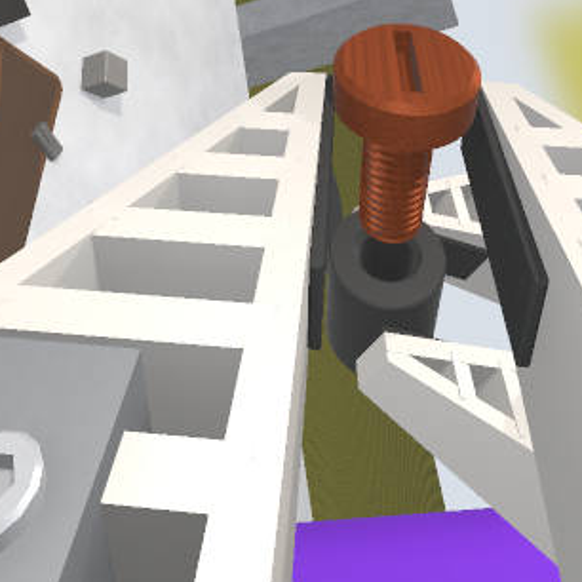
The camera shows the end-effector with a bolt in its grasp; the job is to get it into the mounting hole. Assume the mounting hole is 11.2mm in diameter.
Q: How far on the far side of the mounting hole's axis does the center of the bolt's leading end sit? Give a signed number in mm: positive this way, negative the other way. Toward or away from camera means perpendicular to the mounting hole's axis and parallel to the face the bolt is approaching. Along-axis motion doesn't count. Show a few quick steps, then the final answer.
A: Tip at [389, 217], mounting hole at [387, 252]
Gap along the axis ≈ 29.2 mm
Pushed straight in, it lands at [377, 328]
Its miss has a component of 76.5 px nearer to the camera
Scale that way ≈ 4.85 px/mm
Offset = 76.5 / 4.85 = 15.8 mm
Answer: -15.8
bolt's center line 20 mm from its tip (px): [400, 119]
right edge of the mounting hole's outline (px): [415, 257]
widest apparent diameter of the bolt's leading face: 63 px
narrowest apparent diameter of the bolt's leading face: 50 px
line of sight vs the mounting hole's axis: 37°
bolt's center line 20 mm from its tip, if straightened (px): [400, 119]
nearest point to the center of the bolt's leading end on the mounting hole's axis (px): [398, 145]
